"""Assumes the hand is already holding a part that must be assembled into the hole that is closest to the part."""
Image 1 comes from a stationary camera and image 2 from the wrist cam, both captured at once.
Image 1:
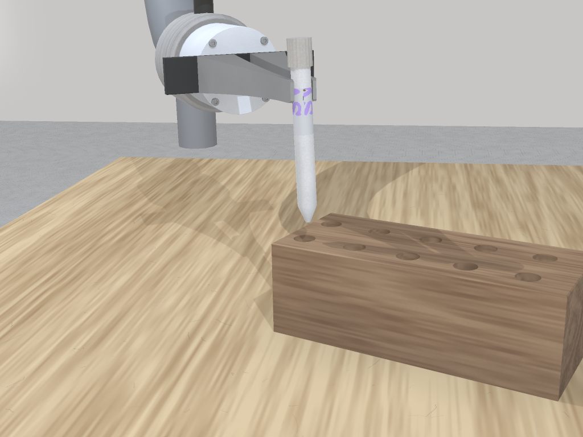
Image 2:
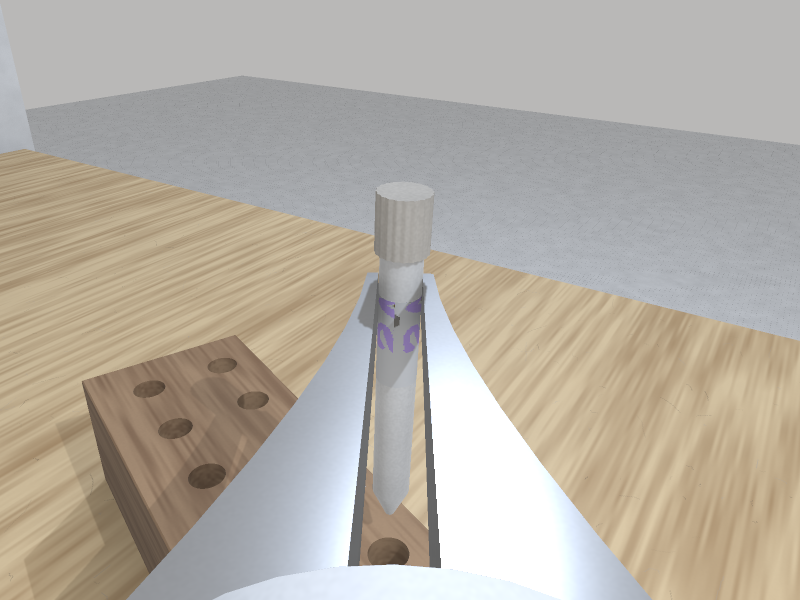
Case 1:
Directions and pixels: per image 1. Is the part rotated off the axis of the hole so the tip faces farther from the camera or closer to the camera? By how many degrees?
1° closer
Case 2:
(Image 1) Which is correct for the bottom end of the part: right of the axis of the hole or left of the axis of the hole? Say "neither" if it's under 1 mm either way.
Right
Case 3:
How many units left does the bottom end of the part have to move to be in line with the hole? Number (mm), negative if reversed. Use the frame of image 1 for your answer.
2.0
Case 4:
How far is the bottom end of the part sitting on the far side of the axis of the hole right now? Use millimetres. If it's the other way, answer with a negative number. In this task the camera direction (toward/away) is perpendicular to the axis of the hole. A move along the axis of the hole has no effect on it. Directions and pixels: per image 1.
-5.1
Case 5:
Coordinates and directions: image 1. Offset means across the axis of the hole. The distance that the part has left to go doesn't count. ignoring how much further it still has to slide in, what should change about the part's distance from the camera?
make it farther
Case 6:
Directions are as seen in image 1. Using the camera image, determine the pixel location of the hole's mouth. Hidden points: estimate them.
(304, 238)
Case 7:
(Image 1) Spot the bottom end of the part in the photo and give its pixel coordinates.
(308, 221)
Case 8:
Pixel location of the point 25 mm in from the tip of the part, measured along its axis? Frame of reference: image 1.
(305, 177)
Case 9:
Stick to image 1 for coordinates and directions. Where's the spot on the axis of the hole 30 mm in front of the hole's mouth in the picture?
(303, 186)
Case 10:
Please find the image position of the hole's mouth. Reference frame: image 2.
(388, 553)
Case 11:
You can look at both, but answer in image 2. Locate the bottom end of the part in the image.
(389, 511)
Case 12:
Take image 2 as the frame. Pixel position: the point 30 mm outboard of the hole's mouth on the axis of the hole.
(389, 474)
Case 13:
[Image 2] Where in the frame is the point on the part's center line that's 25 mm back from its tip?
(392, 445)
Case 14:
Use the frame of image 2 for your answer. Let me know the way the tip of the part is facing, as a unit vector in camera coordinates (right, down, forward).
[-0.04, 0.88, 0.48]
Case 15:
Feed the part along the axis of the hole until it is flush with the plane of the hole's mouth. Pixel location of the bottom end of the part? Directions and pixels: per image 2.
(389, 539)
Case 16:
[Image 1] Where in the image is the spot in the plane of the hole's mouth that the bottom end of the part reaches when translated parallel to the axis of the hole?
(308, 241)
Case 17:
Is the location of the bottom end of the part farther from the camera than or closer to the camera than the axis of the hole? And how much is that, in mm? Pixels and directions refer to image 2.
5.5 mm farther
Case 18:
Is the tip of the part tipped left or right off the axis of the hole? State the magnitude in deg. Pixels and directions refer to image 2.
1° left
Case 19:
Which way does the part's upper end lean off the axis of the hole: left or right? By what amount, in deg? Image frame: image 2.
1° right
